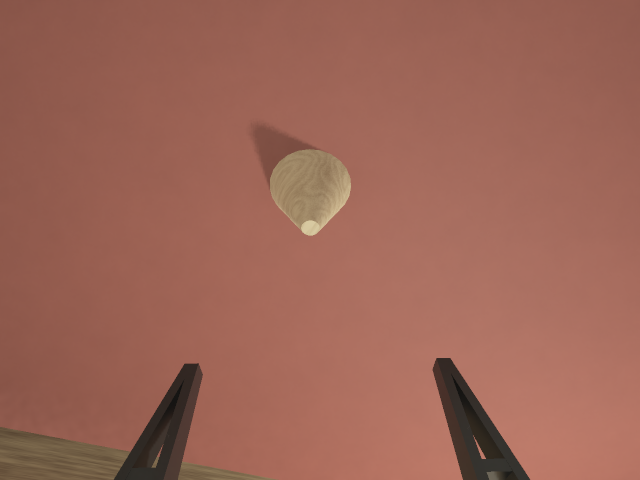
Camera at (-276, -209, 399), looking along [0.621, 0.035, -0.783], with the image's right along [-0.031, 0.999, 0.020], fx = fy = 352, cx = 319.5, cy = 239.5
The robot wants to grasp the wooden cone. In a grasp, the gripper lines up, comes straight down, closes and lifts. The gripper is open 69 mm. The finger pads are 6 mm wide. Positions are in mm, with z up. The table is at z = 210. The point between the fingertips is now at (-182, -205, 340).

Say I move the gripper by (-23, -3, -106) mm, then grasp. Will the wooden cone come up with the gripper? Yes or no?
No

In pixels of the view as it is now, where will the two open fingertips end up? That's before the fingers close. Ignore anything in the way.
(239, 146) and (379, 144)
